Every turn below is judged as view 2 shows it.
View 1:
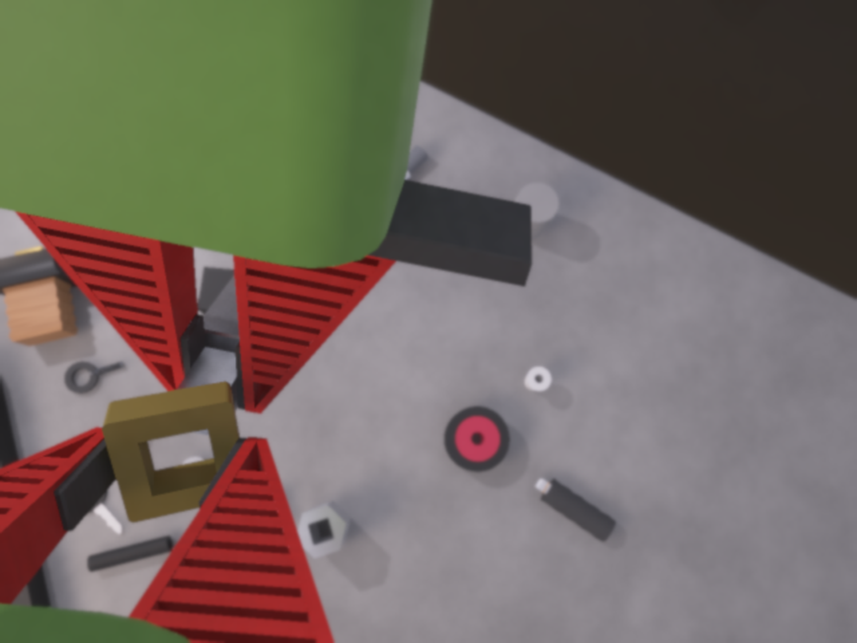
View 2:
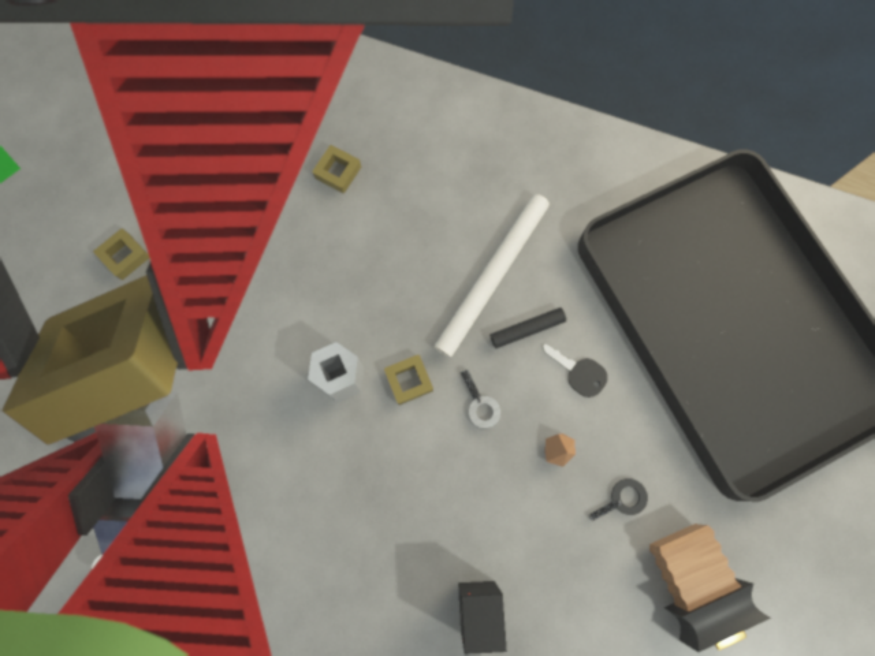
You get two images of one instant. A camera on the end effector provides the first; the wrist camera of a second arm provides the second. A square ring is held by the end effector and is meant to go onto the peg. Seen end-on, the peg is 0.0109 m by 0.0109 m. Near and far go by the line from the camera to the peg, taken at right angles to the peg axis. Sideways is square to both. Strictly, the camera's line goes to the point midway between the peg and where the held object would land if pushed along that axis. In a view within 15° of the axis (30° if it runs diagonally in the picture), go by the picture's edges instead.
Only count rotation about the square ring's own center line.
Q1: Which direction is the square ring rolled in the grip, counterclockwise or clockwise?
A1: counterclockwise
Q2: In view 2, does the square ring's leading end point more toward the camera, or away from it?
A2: away
